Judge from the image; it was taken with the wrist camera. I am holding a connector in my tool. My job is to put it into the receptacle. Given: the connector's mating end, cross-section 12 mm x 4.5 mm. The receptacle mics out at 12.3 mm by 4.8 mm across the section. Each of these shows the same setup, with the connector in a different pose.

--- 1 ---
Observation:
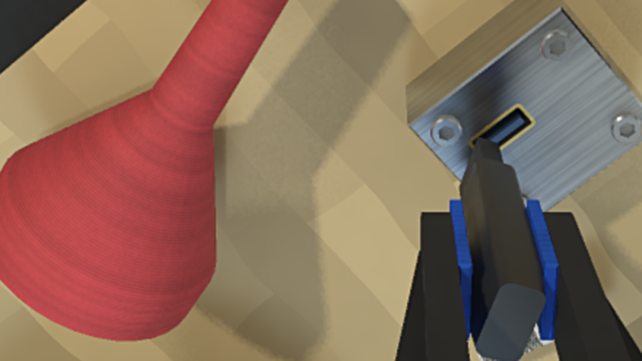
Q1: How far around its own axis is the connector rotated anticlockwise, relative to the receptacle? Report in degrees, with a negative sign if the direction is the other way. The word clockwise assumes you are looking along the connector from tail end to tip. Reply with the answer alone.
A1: 32
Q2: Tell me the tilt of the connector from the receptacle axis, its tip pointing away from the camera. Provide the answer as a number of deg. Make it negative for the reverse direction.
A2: 0
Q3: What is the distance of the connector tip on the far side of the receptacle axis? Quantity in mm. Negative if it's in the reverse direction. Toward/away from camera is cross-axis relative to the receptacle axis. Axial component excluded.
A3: 4.0
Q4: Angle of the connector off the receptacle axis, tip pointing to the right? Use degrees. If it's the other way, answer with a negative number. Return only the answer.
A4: 0
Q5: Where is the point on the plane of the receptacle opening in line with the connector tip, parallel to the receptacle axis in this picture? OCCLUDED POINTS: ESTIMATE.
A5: (476, 156)
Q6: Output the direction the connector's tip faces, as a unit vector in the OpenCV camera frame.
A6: [0.00, -0.33, 0.94]

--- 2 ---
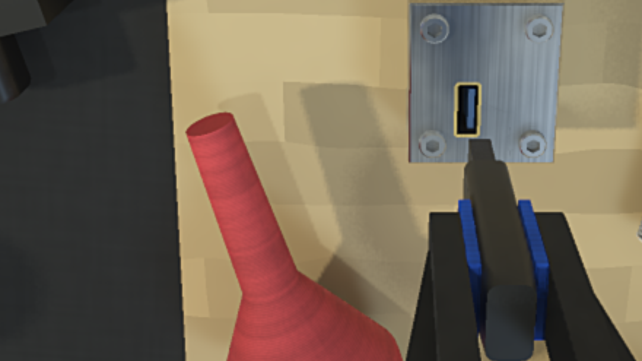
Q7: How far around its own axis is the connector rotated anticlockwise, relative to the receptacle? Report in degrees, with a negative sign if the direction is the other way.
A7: 0
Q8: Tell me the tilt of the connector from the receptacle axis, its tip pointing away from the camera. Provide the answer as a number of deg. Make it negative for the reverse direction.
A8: 0
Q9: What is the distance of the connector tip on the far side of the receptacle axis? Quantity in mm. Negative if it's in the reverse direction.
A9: 0.0
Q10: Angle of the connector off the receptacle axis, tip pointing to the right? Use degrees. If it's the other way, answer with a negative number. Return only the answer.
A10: 0
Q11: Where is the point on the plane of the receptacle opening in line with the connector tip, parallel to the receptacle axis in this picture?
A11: (467, 110)
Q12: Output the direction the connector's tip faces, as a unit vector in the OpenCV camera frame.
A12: [0.00, -0.33, 0.94]

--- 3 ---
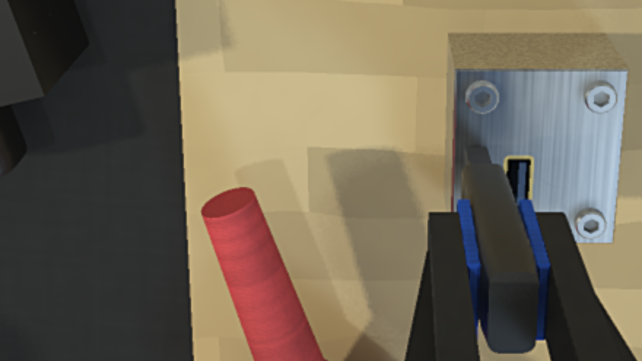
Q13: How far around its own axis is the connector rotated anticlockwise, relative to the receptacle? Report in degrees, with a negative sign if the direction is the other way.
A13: 0
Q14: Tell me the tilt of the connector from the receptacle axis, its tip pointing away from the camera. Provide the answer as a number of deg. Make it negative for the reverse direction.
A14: 4
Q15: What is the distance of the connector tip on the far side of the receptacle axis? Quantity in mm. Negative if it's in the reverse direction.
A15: -4.9
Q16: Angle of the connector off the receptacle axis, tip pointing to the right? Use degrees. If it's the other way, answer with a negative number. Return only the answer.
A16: -2
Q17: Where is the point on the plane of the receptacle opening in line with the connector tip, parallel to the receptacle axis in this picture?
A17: (475, 173)
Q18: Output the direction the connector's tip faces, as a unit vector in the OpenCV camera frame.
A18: [-0.02, -0.26, 0.97]

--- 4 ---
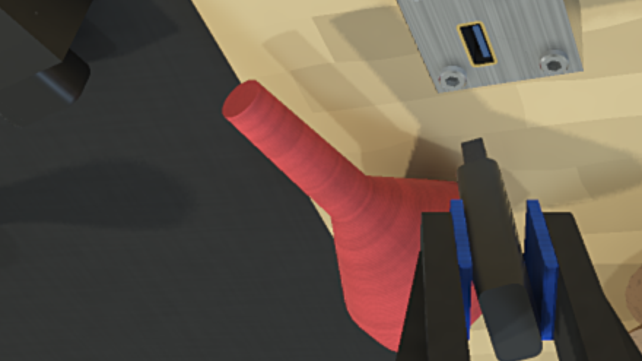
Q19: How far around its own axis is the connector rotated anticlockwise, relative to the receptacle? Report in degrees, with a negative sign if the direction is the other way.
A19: -1
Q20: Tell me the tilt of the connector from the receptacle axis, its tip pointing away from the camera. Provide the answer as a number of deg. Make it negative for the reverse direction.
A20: 25
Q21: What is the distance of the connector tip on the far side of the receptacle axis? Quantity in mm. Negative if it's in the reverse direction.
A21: 5.4
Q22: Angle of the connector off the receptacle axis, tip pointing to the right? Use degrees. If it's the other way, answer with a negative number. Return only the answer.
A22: -7
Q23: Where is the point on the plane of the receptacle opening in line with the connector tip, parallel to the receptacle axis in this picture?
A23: (484, 62)
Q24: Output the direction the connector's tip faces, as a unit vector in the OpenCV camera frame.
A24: [0.00, -0.33, 0.94]

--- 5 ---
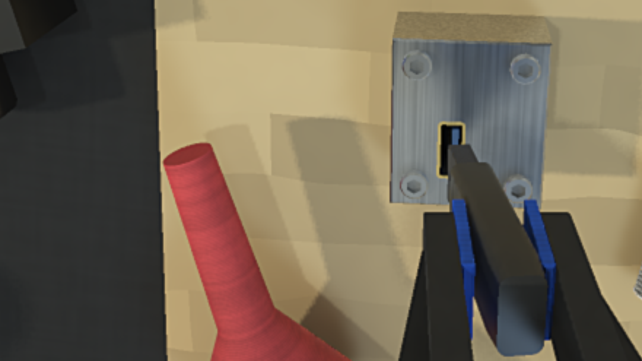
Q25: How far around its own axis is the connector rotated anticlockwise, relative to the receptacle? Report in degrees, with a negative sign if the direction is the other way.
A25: 1
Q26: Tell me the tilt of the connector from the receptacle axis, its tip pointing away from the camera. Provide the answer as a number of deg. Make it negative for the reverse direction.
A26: 1
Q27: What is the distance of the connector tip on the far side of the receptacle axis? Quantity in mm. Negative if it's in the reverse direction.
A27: -3.6
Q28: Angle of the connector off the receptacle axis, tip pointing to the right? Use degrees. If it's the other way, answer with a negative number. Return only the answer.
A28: -10
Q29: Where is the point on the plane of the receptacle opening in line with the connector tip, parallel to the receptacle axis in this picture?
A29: (458, 135)
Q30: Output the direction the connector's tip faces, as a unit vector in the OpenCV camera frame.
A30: [-0.11, -0.28, 0.95]
